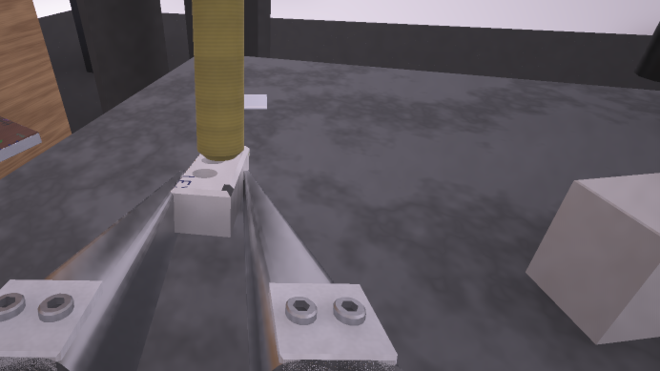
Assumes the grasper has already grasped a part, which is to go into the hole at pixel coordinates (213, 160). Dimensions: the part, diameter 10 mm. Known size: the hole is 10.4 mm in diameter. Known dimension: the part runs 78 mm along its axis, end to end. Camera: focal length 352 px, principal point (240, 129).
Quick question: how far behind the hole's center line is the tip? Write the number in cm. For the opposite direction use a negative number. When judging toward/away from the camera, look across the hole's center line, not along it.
-7.77
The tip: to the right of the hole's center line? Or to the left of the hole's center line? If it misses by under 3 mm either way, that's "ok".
ok
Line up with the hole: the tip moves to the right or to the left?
left
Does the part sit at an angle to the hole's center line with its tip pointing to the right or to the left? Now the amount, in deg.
1° right
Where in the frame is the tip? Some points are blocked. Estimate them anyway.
(220, 155)
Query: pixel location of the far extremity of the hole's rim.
(213, 156)
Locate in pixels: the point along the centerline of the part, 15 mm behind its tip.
(219, 86)
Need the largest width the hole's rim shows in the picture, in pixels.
23
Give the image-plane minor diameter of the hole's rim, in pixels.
8
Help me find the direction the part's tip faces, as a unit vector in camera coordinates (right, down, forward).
[0.00, 0.96, 0.26]
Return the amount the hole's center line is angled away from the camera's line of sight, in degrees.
71
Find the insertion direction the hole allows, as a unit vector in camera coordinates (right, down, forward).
[-0.02, 0.97, 0.25]
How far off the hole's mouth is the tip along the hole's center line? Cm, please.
2.82 cm
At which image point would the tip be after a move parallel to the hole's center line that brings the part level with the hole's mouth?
(220, 270)
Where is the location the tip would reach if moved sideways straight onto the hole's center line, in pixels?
(213, 97)
